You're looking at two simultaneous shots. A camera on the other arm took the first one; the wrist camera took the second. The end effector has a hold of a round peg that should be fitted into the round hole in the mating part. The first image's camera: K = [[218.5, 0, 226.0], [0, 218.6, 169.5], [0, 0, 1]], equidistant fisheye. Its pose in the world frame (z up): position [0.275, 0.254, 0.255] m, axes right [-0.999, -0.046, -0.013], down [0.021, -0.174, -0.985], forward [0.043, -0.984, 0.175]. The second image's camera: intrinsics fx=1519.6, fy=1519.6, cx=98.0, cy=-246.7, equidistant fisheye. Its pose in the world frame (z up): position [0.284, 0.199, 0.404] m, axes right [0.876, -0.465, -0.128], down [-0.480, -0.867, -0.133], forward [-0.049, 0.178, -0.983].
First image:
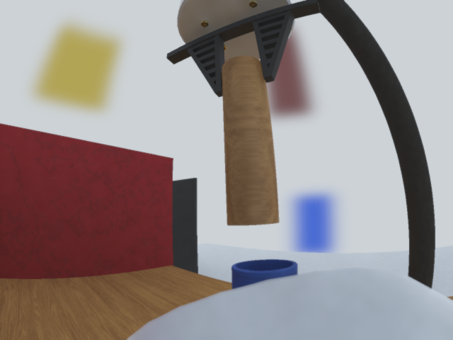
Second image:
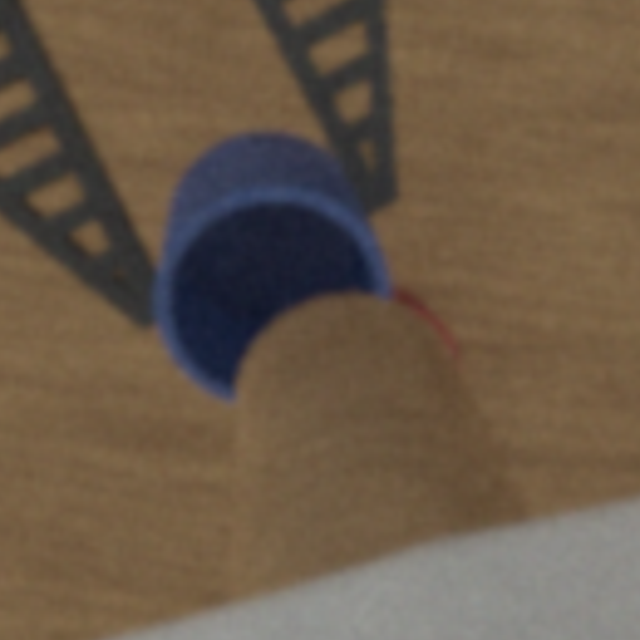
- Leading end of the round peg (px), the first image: (253, 224)
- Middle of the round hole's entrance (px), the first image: (264, 264)
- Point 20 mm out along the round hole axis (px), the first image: (263, 217)
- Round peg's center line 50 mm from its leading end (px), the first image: (247, 121)
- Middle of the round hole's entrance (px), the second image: (273, 301)
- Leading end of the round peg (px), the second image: (348, 401)
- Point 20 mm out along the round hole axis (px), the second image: (278, 354)
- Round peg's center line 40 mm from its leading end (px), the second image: (381, 548)
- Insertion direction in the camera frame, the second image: [0.08, 0.08, 0.99]
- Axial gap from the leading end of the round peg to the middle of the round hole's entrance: 17 mm
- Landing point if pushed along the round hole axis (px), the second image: (337, 350)
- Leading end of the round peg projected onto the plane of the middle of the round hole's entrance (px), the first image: (254, 261)

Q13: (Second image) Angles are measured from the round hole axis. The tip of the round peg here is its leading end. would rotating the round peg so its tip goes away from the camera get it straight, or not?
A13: no

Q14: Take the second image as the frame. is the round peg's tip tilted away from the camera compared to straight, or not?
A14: yes

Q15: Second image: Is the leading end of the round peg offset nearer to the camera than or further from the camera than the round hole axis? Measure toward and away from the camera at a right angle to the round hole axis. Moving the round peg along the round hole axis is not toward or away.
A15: Further
